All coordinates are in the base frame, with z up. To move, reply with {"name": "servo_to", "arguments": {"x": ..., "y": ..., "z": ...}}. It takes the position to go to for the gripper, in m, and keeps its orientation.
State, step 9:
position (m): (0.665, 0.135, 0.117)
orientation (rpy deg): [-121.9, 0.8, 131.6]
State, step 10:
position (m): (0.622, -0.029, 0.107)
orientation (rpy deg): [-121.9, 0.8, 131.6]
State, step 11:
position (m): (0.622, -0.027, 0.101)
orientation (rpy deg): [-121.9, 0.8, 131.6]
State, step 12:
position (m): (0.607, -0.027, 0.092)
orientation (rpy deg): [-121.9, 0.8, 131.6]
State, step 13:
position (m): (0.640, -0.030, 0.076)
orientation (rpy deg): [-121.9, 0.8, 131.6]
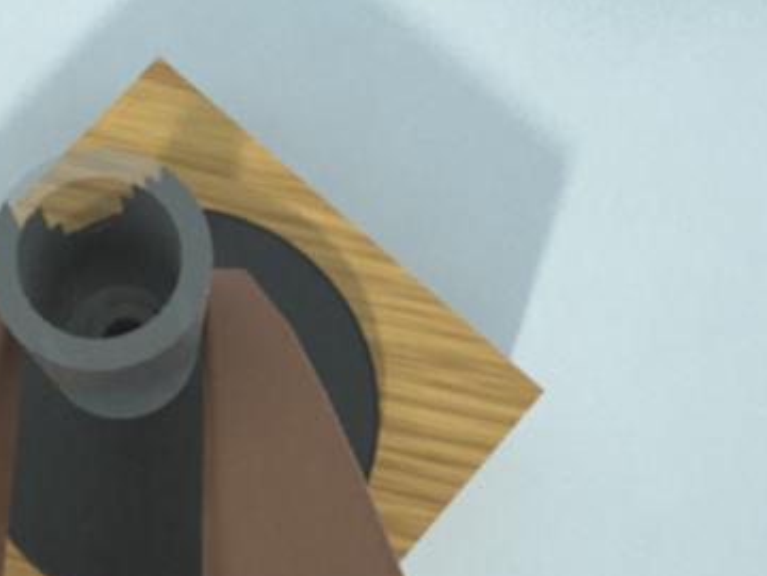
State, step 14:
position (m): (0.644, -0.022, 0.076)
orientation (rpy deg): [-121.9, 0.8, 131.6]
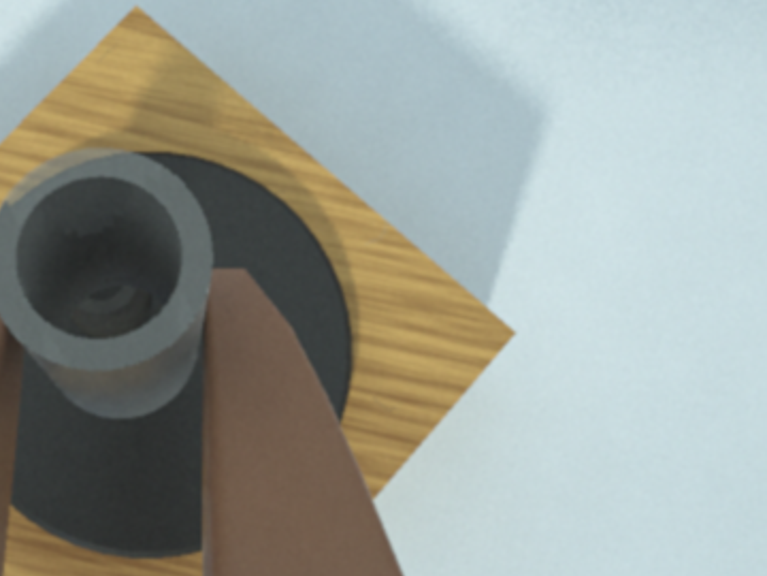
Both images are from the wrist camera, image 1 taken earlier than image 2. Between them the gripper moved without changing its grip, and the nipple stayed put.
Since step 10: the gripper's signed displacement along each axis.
(0.022, 0.007, -0.031)
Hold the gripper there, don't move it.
{"name": "servo_to", "arguments": {"x": 0.644, "y": -0.022, "z": 0.076}}
